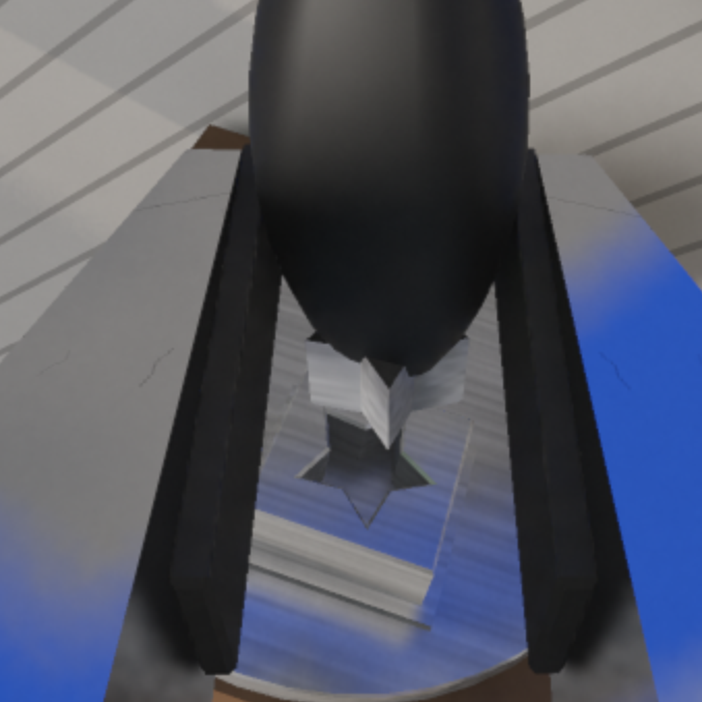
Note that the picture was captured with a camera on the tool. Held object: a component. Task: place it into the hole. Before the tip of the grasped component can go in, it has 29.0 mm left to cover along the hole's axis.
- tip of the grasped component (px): (386, 383)
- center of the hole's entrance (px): (366, 460)
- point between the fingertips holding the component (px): (389, 204)
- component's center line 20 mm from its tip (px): (388, 250)
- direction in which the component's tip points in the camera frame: [-0.03, 0.70, 0.71]
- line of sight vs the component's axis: 34.1°
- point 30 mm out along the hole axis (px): (406, 309)
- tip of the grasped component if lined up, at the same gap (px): (404, 315)
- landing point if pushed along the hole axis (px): (348, 525)
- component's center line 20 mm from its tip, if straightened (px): (423, 246)
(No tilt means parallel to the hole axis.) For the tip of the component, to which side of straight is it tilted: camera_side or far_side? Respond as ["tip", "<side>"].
["tip", "far_side"]
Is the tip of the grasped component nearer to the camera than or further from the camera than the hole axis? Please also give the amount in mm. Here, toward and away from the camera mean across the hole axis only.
9.4 mm nearer
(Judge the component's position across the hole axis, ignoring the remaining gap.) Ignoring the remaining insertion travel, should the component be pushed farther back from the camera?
Yes.
